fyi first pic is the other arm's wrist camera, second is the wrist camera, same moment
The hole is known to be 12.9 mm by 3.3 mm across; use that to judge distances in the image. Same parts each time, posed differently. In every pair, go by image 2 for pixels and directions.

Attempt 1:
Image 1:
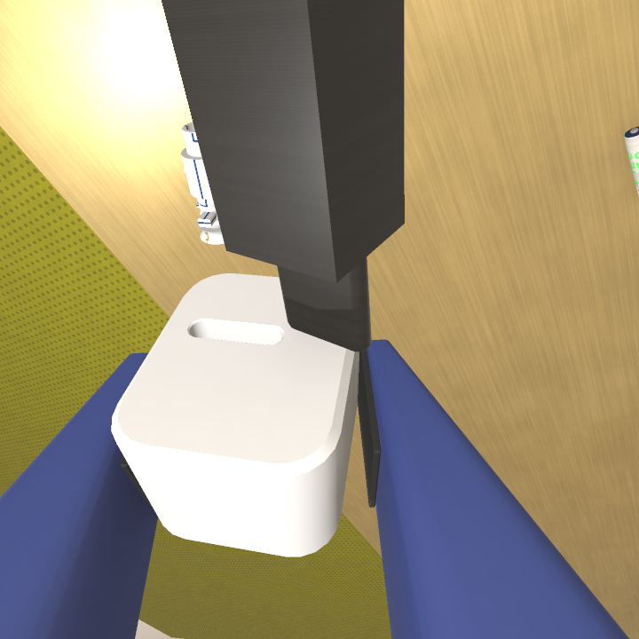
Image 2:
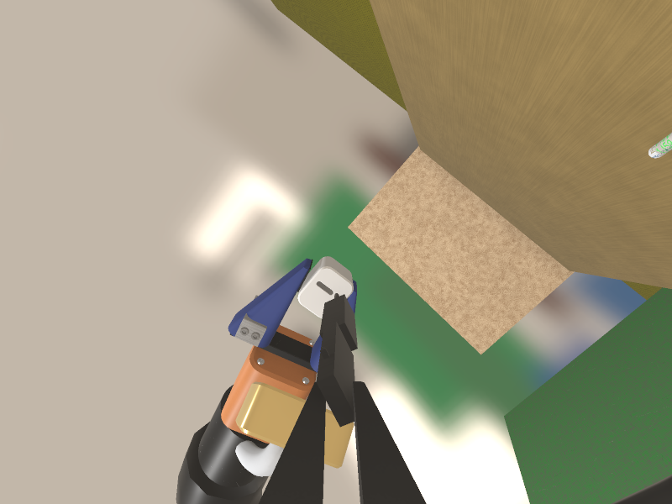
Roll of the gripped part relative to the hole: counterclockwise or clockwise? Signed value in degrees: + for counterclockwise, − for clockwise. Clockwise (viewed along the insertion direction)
-25

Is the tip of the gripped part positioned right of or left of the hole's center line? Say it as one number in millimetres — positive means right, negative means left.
+9.5

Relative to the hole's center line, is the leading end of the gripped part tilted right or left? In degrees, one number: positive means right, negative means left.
+2

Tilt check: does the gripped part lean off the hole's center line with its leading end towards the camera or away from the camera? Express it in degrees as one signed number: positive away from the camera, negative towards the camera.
+7

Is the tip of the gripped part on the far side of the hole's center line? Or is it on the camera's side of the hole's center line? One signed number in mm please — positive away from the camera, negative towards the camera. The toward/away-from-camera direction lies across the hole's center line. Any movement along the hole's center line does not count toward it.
+8.3
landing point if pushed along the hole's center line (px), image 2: (339, 300)

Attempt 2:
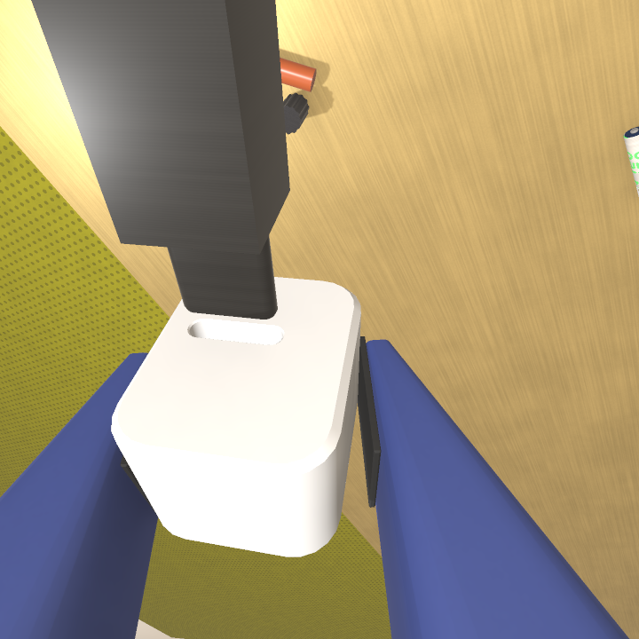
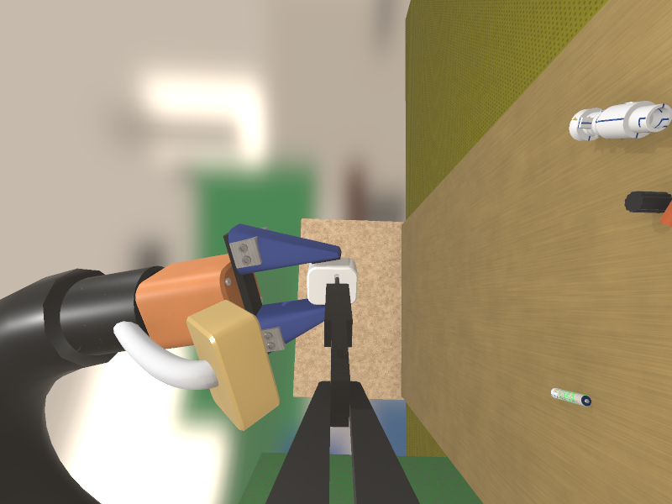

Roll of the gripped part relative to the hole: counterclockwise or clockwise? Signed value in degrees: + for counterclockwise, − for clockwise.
0

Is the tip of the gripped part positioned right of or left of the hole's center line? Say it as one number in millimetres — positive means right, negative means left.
0.0

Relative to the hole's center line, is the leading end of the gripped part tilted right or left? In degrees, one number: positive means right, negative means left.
0

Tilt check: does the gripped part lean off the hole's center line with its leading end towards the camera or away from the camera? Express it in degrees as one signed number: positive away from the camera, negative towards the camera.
0

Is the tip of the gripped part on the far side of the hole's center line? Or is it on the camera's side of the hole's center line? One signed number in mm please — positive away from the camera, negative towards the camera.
0.0
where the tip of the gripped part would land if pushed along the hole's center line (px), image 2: (337, 283)

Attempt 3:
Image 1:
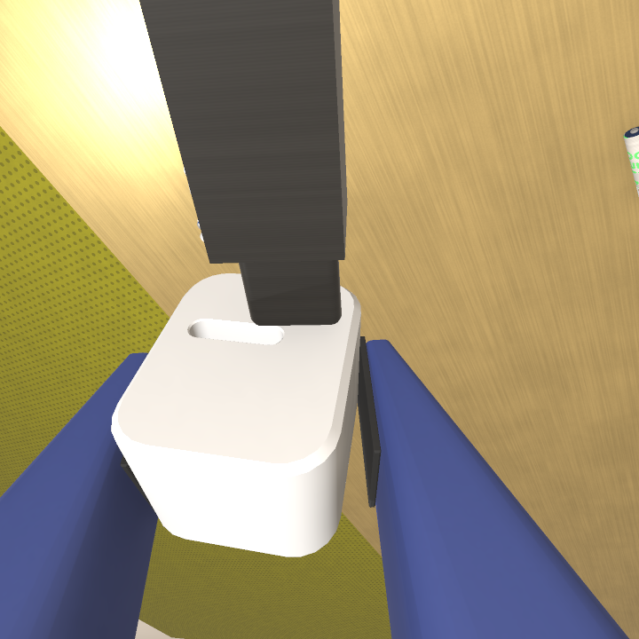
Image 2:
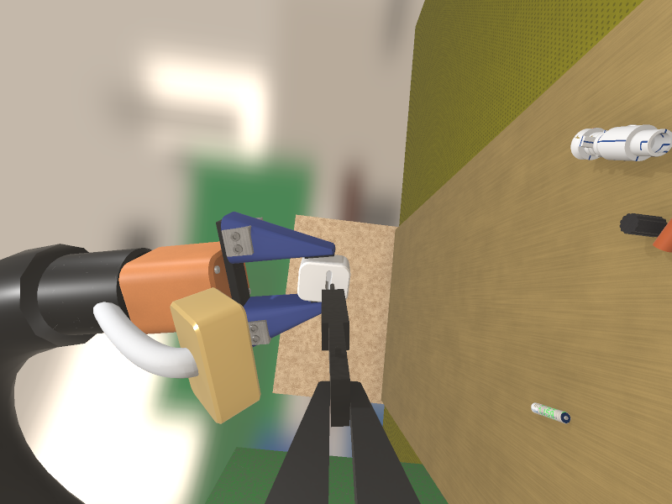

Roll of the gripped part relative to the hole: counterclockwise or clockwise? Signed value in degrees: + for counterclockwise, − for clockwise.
+6

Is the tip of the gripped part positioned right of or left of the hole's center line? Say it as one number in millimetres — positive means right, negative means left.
+2.4

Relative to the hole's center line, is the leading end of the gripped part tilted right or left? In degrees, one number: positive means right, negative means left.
-2

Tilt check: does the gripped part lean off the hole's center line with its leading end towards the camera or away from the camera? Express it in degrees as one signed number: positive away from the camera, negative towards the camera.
+3

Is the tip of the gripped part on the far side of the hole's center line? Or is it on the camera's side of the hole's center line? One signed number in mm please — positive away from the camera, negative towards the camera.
+7.9
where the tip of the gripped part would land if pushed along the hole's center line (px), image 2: (332, 291)

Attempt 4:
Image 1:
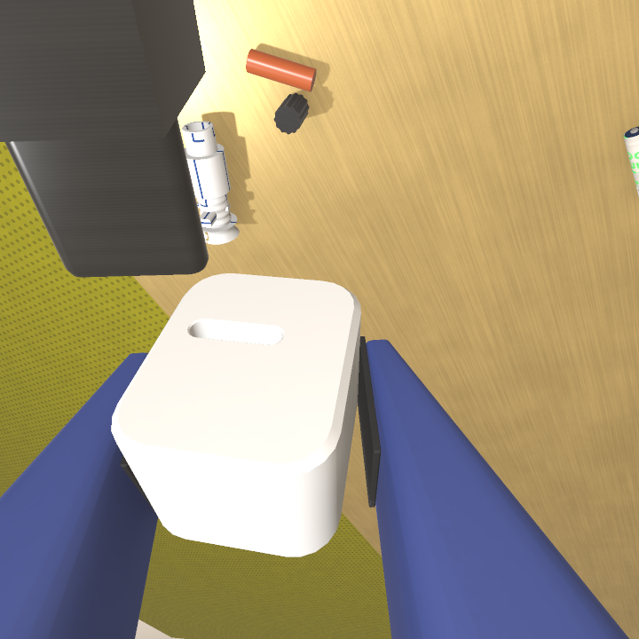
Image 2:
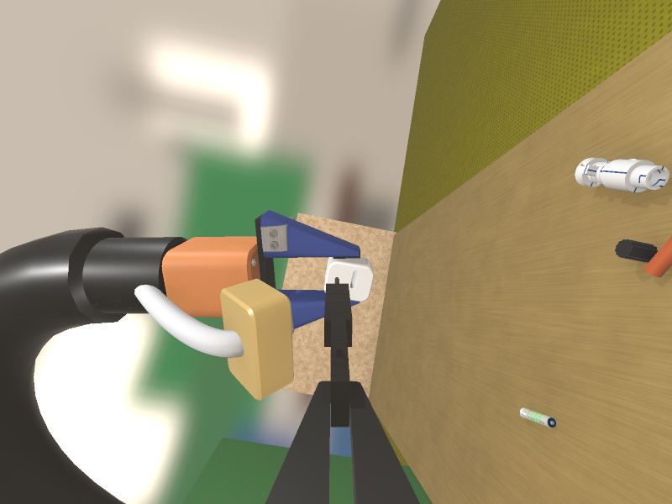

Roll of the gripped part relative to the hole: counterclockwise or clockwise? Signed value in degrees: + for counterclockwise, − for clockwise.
+10

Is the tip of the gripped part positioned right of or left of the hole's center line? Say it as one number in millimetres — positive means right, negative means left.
-11.6

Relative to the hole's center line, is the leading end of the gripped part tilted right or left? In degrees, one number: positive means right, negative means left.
0

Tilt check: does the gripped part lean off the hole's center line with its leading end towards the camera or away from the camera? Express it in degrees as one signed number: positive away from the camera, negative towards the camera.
0

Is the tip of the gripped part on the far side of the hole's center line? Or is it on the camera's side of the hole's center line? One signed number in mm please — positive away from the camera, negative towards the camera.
-5.1
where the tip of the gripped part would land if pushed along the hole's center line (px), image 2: (336, 274)
